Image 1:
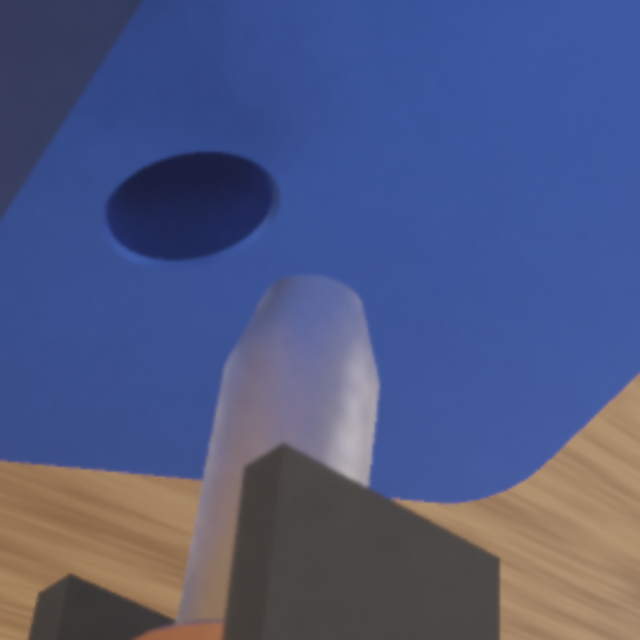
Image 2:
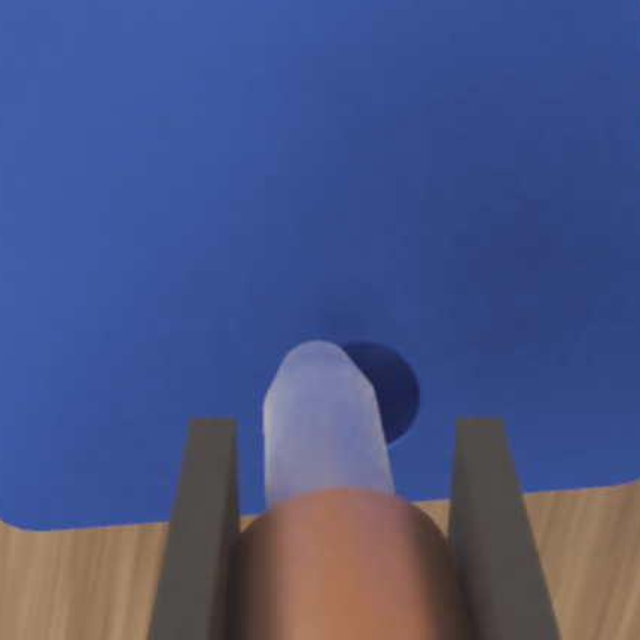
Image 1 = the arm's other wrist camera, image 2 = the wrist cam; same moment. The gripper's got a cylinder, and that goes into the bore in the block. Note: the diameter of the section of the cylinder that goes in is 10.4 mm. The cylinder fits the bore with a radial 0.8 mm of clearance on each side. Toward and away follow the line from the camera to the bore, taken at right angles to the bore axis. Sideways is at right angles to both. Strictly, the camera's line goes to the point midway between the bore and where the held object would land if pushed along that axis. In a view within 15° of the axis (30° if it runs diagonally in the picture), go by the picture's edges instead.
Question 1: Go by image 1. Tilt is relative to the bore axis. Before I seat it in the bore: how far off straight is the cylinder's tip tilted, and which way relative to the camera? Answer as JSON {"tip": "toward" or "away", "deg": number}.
{"tip": "away", "deg": 1.9}
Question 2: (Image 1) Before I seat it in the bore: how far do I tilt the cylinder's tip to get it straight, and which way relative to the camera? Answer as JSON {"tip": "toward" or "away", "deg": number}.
{"tip": "toward", "deg": 1.9}
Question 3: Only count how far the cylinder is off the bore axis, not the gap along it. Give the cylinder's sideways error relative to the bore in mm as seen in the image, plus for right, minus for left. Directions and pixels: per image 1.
+6.7 mm
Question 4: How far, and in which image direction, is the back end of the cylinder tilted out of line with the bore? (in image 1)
18.9° to the left
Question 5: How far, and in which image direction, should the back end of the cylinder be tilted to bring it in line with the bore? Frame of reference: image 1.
18.9° to the right
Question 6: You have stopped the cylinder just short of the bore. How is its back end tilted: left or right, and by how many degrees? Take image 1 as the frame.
Left, 18.9°
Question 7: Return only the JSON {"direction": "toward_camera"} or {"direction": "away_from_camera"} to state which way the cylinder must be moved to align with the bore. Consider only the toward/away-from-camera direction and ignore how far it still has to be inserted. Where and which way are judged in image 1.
{"direction": "toward_camera"}
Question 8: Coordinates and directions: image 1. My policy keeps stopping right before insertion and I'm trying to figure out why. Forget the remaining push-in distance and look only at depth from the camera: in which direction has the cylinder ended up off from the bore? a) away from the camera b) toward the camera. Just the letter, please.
a
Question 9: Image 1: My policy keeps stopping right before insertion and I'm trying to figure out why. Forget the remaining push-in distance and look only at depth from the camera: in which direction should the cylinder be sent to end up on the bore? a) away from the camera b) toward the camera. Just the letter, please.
b
